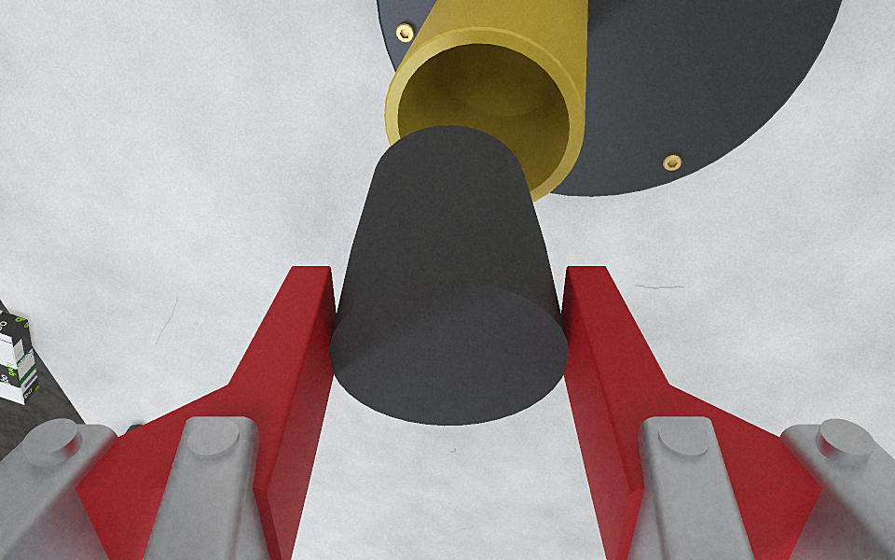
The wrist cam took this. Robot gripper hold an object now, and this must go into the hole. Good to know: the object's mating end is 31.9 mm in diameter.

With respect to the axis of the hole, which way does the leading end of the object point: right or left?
Left

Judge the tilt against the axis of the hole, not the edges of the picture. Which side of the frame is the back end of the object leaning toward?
Right

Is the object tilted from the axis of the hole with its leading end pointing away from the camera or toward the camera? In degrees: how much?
3° toward

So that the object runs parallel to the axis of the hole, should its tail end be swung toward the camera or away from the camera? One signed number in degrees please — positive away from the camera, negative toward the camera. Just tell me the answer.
-3

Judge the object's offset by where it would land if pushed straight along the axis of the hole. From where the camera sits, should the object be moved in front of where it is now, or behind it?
in front

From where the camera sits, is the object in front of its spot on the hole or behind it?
behind
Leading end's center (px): (448, 191)
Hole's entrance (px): (481, 129)
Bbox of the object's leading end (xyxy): [372, 125, 525, 246]
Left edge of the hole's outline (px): (399, 104)
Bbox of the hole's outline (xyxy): [397, 43, 568, 201]
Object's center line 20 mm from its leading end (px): (448, 269)
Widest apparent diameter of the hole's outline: 173 px
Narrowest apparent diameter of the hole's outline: 156 px
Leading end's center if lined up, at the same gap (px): (473, 159)
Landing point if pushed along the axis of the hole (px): (458, 160)
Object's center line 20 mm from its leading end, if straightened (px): (427, 259)
